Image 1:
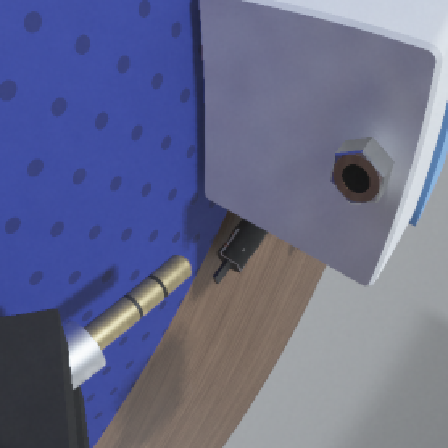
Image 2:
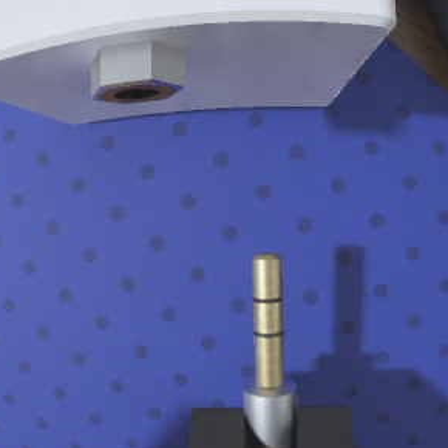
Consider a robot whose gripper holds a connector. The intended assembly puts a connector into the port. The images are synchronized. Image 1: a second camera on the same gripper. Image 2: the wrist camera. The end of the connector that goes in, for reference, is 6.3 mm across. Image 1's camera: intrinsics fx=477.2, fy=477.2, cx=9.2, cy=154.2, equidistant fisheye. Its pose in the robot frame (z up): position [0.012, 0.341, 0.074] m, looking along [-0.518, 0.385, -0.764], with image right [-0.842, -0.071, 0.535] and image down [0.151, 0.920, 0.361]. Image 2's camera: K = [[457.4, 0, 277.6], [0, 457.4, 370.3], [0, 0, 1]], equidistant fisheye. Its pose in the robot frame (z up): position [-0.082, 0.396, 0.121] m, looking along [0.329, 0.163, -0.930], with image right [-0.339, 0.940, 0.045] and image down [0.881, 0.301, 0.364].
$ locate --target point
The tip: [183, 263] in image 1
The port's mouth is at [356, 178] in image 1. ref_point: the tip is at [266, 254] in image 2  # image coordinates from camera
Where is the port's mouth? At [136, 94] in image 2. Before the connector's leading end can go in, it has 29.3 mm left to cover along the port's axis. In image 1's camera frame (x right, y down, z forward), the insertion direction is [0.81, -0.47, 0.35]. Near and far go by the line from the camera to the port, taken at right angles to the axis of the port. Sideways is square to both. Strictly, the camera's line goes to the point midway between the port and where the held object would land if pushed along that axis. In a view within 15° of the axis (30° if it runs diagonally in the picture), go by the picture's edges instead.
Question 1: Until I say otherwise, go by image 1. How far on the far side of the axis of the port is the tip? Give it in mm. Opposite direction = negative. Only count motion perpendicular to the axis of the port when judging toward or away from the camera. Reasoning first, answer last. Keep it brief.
Image 1: tip at [183, 263], port at [356, 178]
Image 2: tip at [266, 254], port at [136, 94]
Let g be the gap along the axis, d the offset away from image 1's camera, and s the offset downward in image 1
s ≈ -15.7 mm
In image 1 it looks 39.2 mm out along the axis: 0.63 g + 0.77 d + 0.09 s = 39.2
In image 2 it looks 33.4 mm out along the axis: 0.97 g + 0.04 d - 0.24 s = 33.4
Solving: g = 29.4 mm, d = 28.7 mm
=> 28.7
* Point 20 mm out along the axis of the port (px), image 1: [315, 232]
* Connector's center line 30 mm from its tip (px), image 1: [86, 343]
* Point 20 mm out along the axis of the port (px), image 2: [141, 220]
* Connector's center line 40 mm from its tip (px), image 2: [271, 424]
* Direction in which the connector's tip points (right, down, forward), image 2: [-0.02, -0.93, -0.36]
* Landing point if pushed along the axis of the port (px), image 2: [263, 115]
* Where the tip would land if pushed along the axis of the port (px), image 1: [254, 198]
